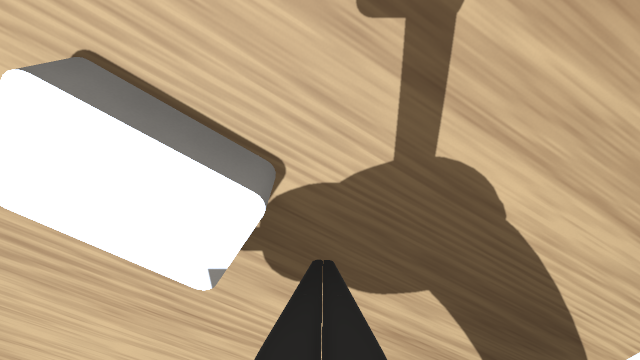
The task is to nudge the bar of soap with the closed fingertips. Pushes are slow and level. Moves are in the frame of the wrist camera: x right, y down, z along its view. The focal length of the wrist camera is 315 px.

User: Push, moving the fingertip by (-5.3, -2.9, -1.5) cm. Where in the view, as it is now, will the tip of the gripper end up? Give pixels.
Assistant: (185, 198)

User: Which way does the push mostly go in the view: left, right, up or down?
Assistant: left

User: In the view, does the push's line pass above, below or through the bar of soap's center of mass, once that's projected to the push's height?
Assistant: Through it

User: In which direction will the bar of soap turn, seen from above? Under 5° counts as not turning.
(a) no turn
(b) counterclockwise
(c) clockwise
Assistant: a

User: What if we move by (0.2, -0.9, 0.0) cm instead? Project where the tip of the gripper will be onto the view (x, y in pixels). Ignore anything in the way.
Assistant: (328, 241)

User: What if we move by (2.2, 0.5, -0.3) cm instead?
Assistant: (375, 277)
